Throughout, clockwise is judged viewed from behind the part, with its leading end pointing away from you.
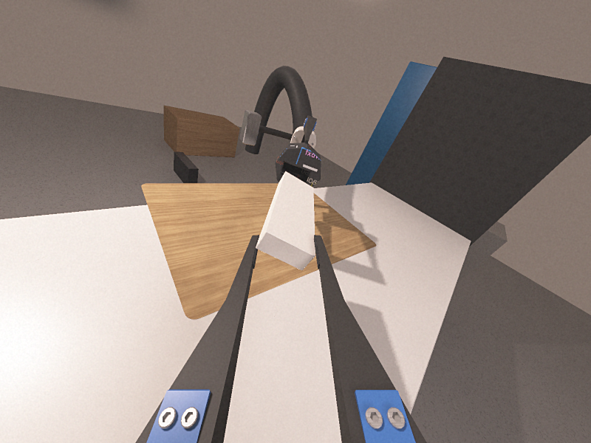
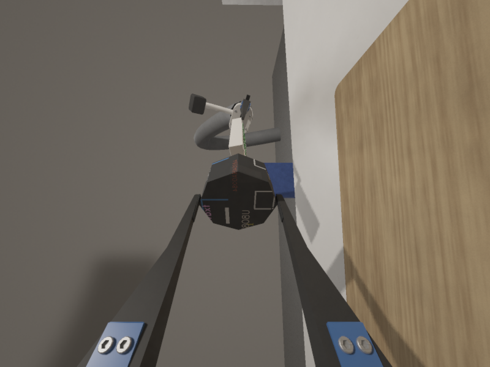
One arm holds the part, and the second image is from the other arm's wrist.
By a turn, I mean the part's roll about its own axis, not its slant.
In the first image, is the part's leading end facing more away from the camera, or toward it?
Away
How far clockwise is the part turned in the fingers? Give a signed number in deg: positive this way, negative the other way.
30
